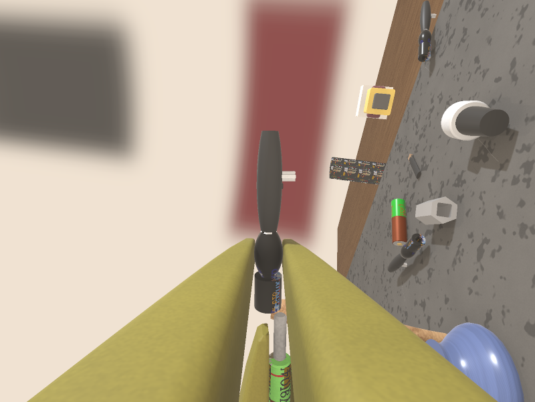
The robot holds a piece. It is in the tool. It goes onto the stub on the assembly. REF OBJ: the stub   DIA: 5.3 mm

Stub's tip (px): x=280, y=314
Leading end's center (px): x=267, y=306
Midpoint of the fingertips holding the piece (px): x=268, y=250
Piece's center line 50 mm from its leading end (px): x=269, y=190
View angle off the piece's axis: 59.9°
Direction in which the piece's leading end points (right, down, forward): [-0.01, 0.99, 0.17]
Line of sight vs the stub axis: 58.5°
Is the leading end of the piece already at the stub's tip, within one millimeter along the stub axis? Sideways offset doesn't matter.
Yes
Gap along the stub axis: 0.6 mm
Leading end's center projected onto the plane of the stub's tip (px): x=267, y=307
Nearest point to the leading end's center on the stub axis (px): x=280, y=313
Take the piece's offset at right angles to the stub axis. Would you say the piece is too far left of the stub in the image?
Yes
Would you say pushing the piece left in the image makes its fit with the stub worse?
Yes
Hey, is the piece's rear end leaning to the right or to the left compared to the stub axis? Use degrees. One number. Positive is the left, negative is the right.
0.0
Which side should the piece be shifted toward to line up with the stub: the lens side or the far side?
the lens side
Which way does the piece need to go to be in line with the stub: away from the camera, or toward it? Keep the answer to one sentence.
It needs to go toward the camera.
